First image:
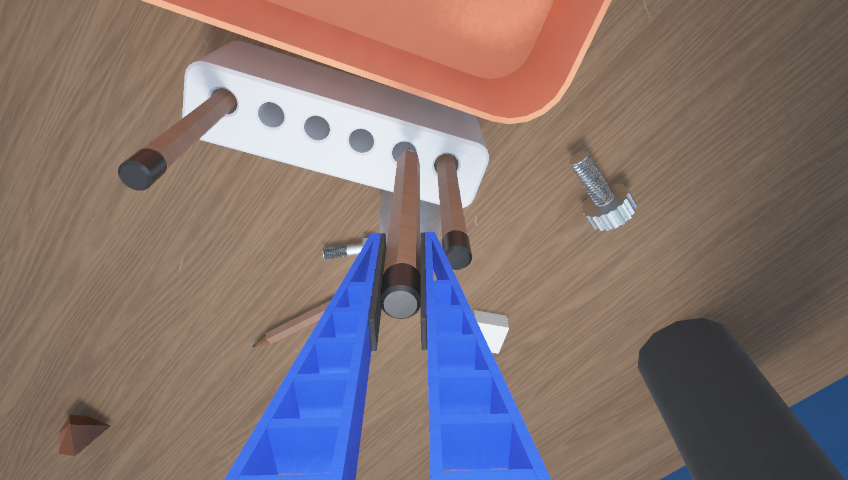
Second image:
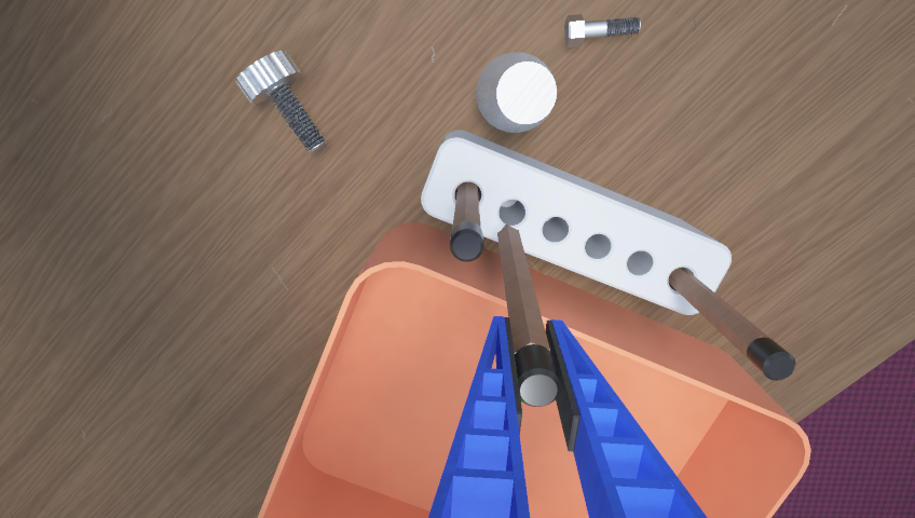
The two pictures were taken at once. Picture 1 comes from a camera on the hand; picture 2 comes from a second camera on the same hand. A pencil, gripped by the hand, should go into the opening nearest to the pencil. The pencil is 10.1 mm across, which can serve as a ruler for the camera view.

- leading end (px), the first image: [409, 149]
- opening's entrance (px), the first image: [404, 154]
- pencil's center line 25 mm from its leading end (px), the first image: [408, 167]
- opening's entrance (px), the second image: [512, 213]
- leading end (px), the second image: [506, 225]
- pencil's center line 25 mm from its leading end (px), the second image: [510, 244]
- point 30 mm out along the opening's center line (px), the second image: [518, 229]
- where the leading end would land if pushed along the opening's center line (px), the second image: [505, 222]
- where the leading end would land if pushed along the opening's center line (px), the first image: [409, 145]
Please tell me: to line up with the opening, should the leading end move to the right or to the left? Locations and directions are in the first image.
left
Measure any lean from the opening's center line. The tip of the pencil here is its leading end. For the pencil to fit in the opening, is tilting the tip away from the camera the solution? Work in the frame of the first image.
No
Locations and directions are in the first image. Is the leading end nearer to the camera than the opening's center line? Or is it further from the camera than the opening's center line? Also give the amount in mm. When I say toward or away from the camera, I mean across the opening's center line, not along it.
5 mm nearer
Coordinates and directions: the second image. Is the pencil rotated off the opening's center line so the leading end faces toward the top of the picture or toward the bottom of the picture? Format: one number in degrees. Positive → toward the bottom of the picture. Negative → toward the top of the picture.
-3
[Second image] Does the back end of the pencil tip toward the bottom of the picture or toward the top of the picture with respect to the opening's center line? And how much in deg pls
3° down
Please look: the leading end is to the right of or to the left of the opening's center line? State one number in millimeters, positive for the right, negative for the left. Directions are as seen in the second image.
-3
